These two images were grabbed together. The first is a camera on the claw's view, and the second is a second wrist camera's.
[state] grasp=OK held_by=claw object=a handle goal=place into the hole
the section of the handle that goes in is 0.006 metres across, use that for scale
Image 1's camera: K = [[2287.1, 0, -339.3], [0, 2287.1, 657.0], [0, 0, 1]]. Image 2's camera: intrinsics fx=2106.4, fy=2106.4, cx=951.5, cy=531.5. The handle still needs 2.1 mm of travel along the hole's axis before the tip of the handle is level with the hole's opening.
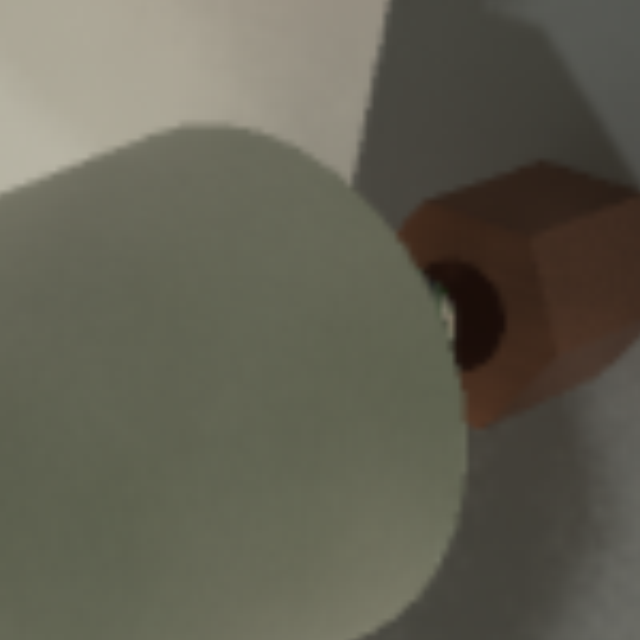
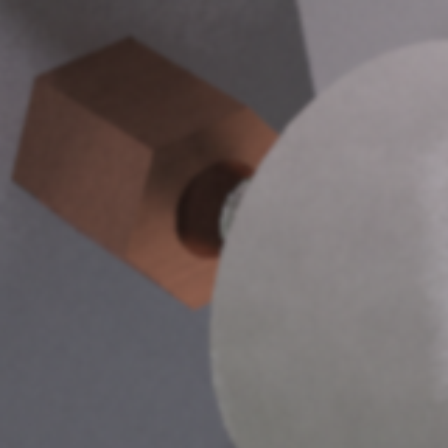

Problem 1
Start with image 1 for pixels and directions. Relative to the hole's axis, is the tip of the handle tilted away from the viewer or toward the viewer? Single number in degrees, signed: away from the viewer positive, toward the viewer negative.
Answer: -6
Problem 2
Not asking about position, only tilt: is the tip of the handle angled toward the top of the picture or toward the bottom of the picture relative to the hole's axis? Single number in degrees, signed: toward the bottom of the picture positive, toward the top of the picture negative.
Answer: -2
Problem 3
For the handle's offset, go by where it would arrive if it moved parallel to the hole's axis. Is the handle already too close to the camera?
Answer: No
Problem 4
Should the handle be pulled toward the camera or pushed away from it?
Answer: pulled
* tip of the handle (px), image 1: (417, 315)
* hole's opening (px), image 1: (452, 316)
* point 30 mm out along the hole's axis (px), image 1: (140, 440)
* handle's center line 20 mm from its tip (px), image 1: (190, 414)
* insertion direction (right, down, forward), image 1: [0.77, -0.31, 0.56]
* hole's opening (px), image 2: (220, 210)
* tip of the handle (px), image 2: (255, 217)
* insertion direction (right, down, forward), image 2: [-0.77, -0.46, 0.45]
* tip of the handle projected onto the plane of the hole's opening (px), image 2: (236, 204)
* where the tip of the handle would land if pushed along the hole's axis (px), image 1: (437, 308)
